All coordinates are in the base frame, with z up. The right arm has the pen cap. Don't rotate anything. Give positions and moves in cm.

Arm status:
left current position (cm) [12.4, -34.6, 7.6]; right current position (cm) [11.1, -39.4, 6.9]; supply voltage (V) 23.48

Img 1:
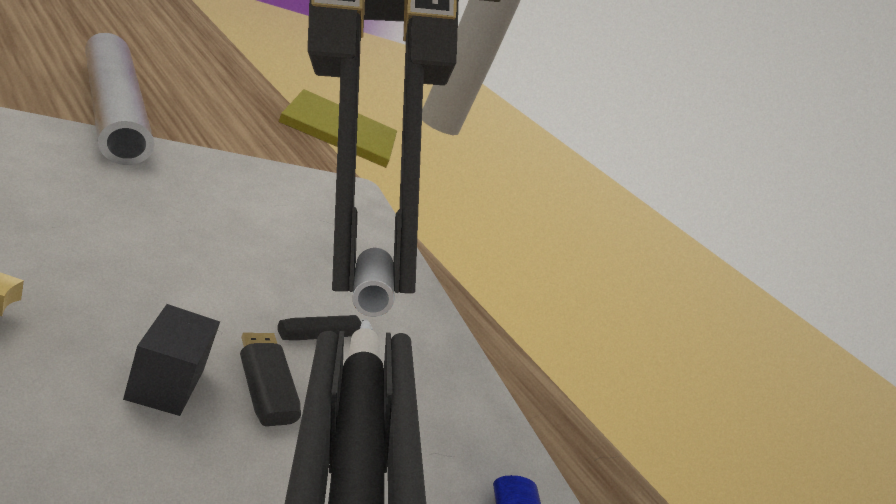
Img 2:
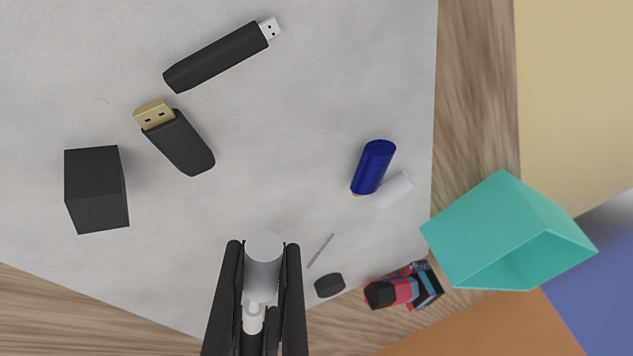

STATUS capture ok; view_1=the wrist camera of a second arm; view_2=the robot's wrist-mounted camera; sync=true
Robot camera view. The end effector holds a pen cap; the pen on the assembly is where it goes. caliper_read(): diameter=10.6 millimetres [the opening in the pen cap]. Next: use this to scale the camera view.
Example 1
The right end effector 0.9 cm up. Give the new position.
[11.1, -39.4, 7.8]
